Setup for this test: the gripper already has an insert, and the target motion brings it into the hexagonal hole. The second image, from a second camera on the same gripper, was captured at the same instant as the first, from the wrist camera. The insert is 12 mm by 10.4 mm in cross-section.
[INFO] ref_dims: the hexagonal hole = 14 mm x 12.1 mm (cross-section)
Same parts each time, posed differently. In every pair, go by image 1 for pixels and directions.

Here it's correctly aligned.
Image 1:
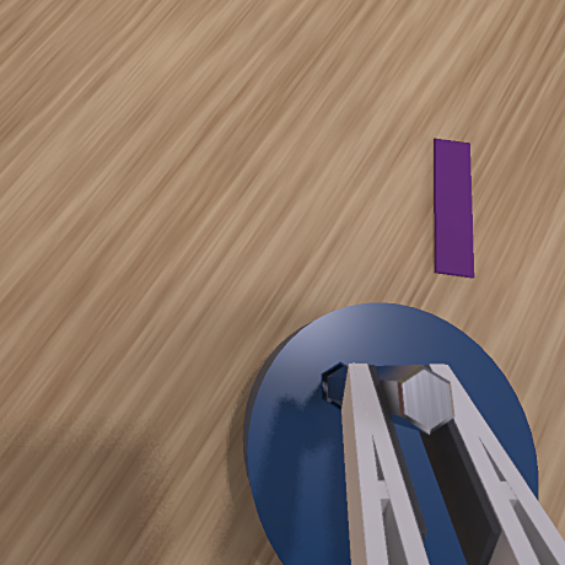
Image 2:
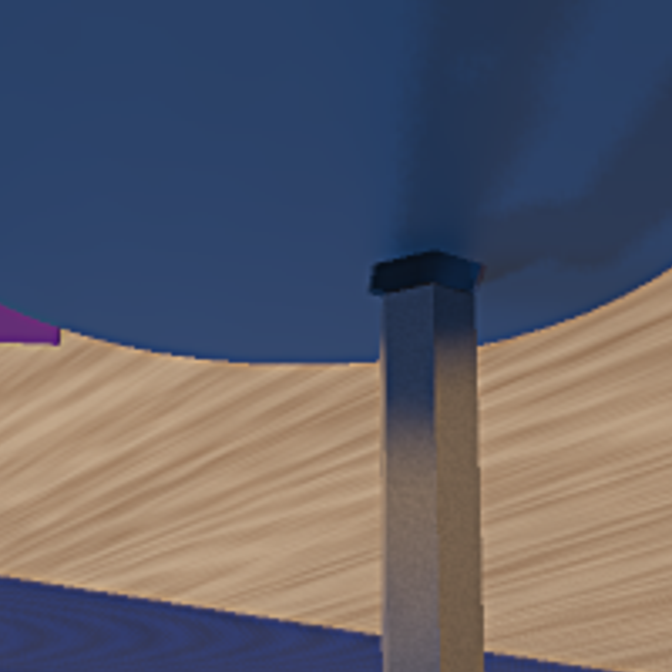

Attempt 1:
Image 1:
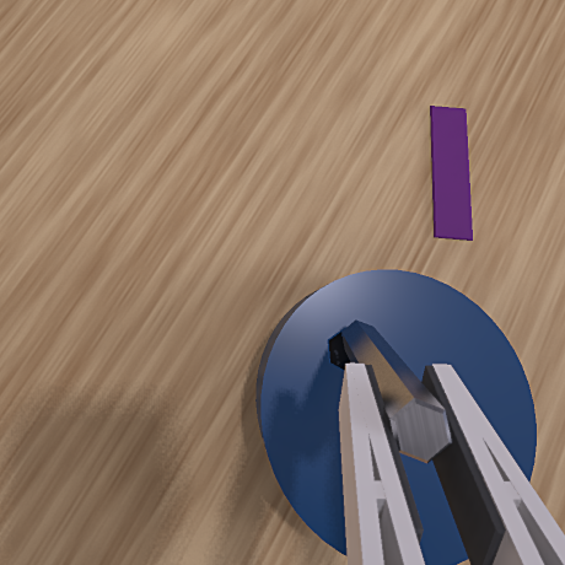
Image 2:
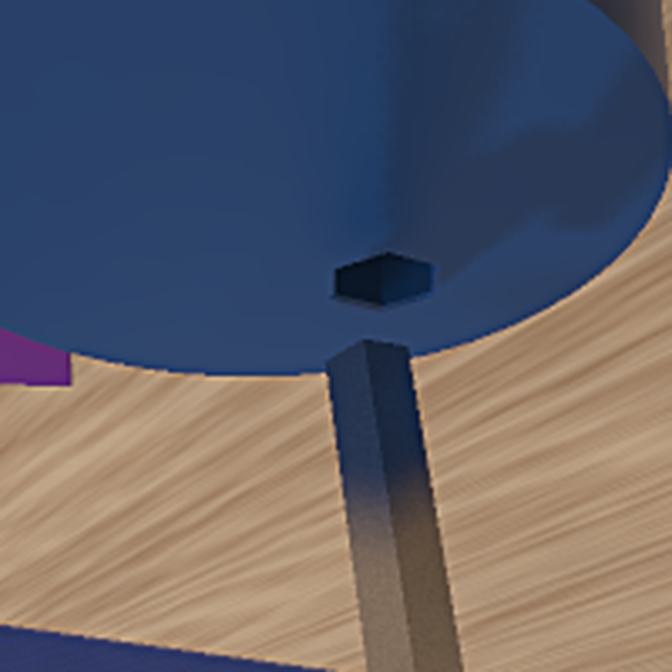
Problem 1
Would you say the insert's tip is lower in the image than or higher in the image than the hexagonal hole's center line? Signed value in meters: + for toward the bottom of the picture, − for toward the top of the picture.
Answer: -0.0041
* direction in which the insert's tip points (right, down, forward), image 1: [0.06, 0.10, 0.99]
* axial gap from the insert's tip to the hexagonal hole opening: 0.0091 m

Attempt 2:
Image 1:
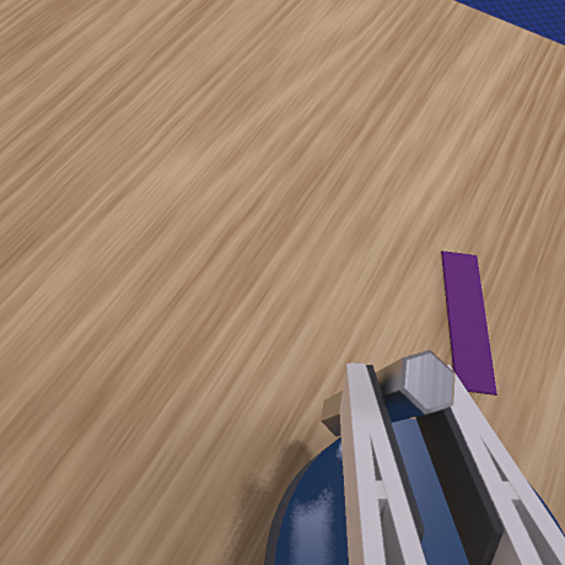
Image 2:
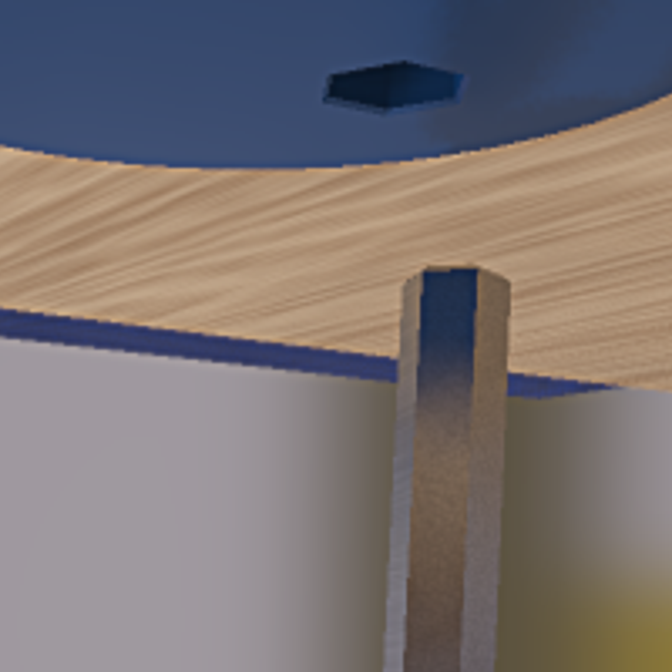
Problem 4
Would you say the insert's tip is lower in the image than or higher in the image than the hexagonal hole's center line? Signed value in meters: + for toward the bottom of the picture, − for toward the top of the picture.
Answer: -0.0250
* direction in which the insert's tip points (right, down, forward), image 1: [-0.08, 0.51, 0.86]
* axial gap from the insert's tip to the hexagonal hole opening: 0.0119 m

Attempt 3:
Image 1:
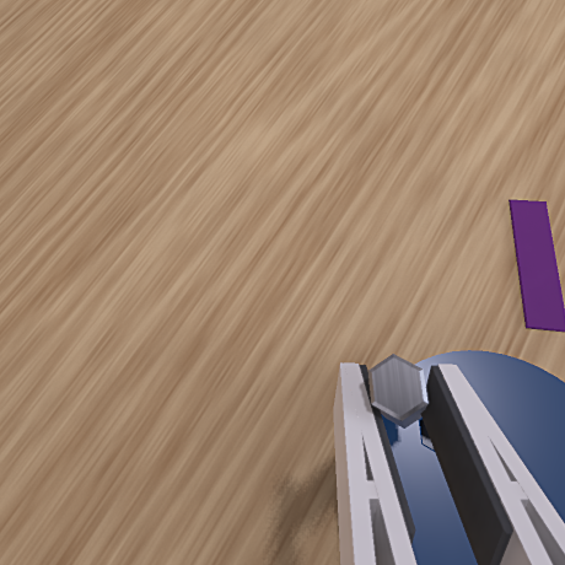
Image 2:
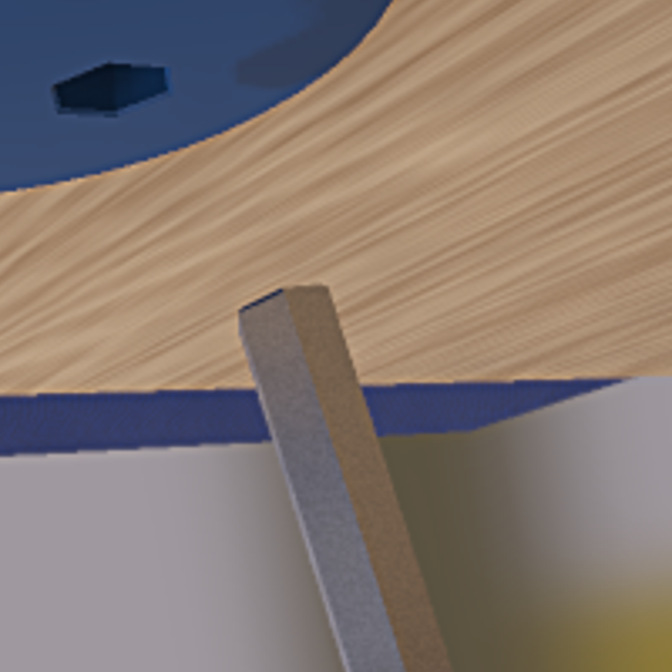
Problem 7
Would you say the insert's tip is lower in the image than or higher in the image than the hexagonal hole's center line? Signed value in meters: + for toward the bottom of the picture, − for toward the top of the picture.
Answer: -0.0049
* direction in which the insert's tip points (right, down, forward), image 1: [0.27, 0.45, 0.85]
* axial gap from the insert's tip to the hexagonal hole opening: 0.0247 m
